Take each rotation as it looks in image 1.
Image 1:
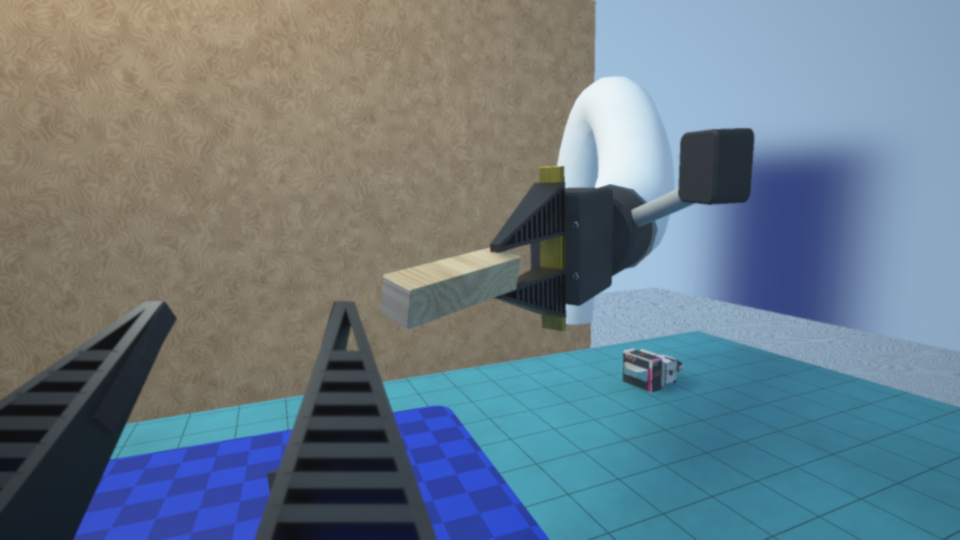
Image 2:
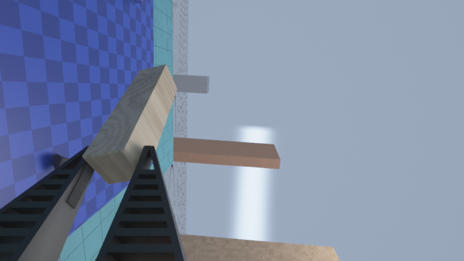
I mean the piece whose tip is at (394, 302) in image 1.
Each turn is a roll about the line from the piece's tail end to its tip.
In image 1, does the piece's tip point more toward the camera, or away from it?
toward
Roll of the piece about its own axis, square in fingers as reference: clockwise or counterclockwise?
clockwise
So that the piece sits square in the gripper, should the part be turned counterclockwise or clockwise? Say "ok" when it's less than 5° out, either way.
counterclockwise
